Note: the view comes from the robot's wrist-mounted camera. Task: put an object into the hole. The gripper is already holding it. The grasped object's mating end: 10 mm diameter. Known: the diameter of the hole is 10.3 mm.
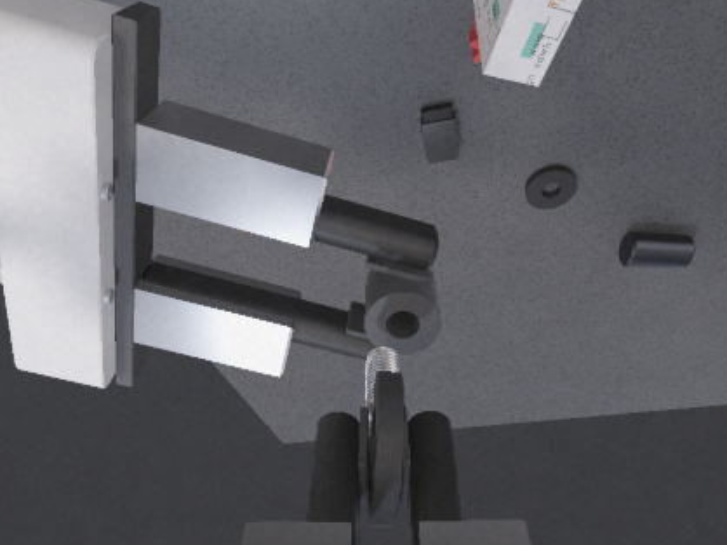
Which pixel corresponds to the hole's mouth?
[402, 325]

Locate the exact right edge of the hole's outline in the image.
[419, 324]

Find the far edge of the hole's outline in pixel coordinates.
[403, 338]

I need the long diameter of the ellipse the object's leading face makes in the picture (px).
32 px

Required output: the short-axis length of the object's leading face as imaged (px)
25 px

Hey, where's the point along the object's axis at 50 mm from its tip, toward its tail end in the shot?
[384, 492]

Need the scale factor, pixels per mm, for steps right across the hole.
3.3

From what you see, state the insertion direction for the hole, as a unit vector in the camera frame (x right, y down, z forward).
[0.00, -0.65, 0.76]

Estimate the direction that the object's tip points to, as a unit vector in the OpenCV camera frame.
[0.00, -0.65, 0.76]

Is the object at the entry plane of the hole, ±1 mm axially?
No

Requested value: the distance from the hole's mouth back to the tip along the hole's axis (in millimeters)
9.7 mm

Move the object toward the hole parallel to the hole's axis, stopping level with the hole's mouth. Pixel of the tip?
[382, 339]

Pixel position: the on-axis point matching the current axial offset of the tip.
[403, 344]

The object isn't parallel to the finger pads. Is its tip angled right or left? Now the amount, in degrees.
0.0°

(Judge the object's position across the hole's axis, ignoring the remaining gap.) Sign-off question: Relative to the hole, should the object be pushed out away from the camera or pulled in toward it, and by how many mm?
In toward the camera, 5.2 mm

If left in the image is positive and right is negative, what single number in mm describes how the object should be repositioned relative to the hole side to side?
-6.2 mm

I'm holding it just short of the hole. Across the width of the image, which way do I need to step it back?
To the right.

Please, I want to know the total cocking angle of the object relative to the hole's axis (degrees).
0.0°
